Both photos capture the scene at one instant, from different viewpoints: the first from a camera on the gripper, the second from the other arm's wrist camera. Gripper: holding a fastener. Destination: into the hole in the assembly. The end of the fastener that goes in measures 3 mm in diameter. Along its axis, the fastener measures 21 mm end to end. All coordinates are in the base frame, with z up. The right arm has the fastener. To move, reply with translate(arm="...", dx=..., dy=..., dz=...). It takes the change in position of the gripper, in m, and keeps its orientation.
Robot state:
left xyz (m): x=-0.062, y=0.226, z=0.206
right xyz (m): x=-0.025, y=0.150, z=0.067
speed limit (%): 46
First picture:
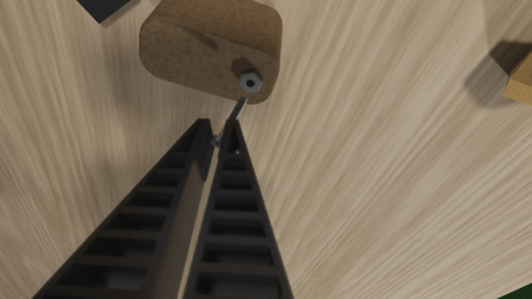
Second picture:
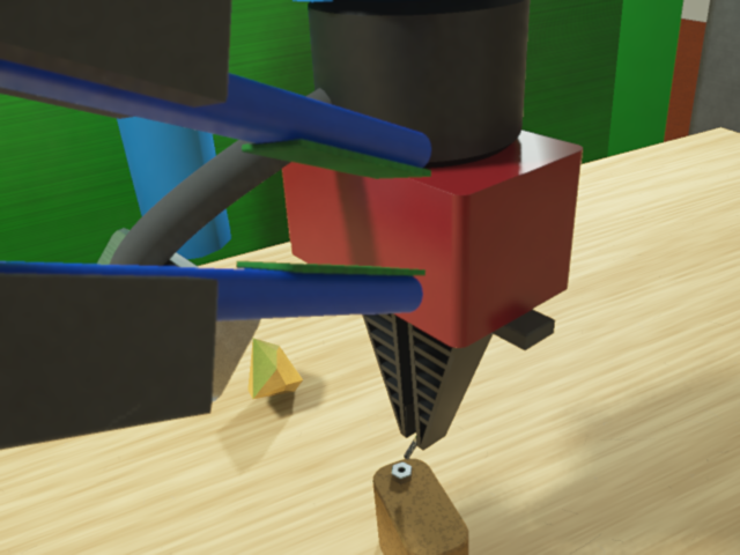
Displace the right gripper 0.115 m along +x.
translate(arm="right", dx=0.115, dy=0.000, dz=0.000)
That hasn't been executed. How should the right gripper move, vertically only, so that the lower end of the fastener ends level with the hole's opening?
translate(arm="right", dx=0.000, dy=0.000, dz=-0.008)
